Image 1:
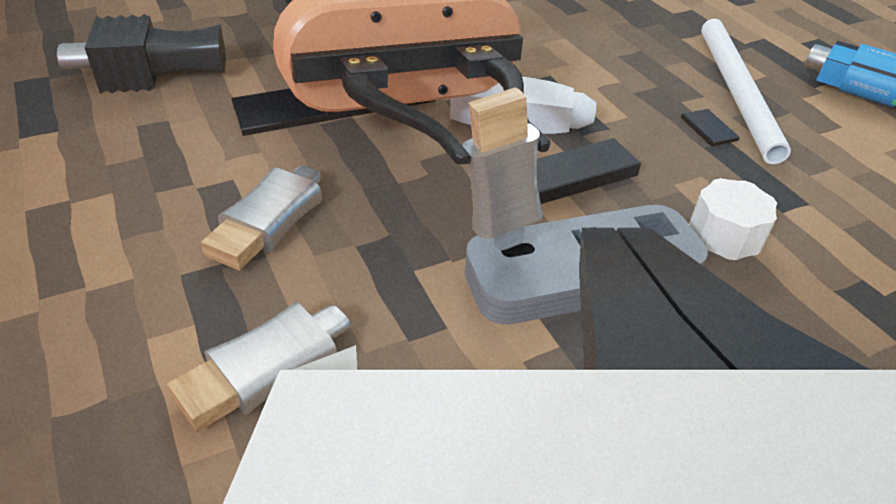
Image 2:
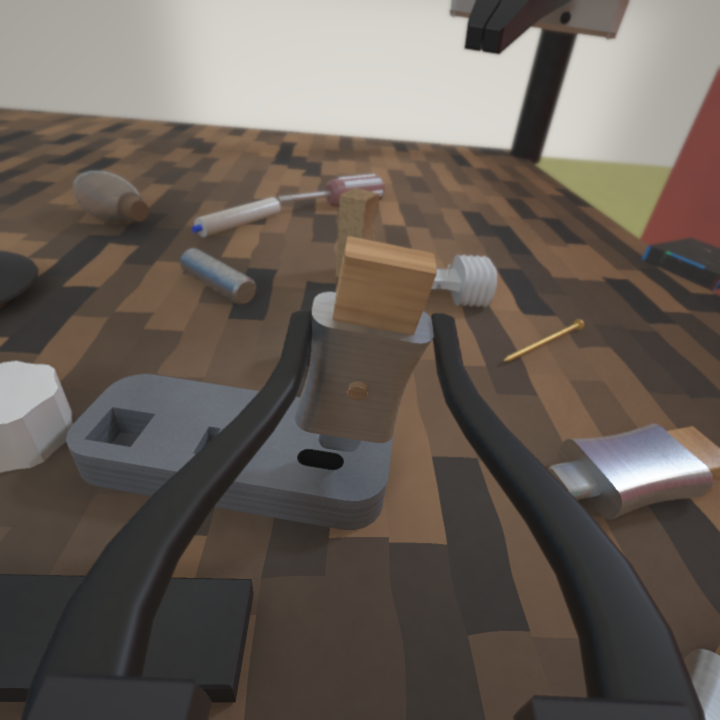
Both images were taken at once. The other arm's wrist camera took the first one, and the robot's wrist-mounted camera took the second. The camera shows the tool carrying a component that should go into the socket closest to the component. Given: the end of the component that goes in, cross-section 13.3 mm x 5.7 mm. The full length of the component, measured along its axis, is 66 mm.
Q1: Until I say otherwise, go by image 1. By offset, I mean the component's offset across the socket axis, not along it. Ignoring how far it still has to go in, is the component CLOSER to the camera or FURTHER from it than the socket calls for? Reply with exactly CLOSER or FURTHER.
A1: CLOSER
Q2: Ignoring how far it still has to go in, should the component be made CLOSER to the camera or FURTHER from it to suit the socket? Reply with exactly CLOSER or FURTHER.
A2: FURTHER
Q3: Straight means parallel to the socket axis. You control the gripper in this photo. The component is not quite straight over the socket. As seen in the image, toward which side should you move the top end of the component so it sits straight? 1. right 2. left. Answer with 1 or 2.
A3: 1
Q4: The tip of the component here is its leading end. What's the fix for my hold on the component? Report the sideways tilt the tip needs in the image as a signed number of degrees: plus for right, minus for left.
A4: -9.6°
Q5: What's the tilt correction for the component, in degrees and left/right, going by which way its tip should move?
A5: 9.6° left
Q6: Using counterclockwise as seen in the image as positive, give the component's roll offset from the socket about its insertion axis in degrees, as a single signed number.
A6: 7.0
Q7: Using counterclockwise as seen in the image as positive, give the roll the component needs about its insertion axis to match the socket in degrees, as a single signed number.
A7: -7.0
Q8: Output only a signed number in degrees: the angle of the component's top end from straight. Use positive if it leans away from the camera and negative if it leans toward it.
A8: 2.0
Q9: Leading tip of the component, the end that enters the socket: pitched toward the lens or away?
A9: Toward the lens
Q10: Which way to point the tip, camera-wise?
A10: Away from the camera.
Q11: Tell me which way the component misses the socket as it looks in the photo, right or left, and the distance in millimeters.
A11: Left, 3.8 millimeters
